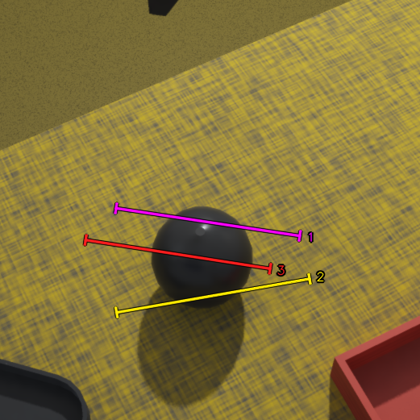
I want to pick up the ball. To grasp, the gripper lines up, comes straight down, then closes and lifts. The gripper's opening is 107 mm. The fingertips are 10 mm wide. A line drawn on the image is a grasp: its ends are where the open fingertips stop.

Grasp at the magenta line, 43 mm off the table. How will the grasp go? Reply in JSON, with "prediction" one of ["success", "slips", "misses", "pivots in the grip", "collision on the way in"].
{"prediction": "slips"}
